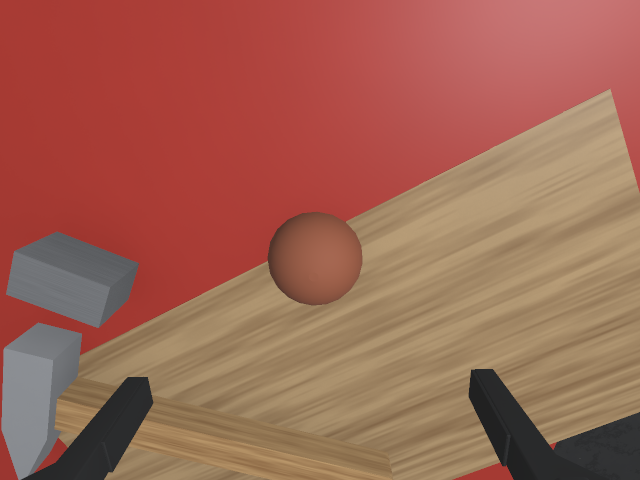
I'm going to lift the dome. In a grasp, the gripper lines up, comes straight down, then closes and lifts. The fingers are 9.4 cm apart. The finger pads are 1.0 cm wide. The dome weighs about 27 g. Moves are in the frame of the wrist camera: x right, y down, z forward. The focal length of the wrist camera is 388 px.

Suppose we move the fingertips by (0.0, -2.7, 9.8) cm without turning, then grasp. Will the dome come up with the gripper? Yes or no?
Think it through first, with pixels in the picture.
Open fingertips: (228, 271) and (400, 266)
Their height above the table: 1.7 cm
Way in: clear.
The fingers overlap it by 1.0 cm from their tips.
They meet a corner or a slope.
That's too steep for friction to hold.
Answer: No
